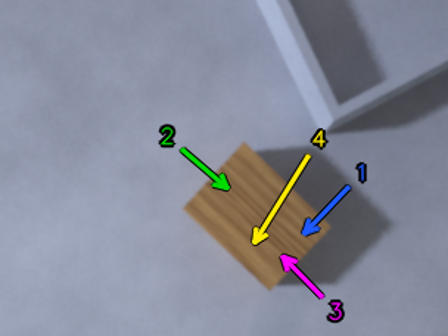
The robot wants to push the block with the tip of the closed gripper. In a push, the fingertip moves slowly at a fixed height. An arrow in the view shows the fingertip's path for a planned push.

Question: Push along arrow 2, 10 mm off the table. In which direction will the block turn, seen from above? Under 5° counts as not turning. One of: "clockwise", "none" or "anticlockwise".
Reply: none
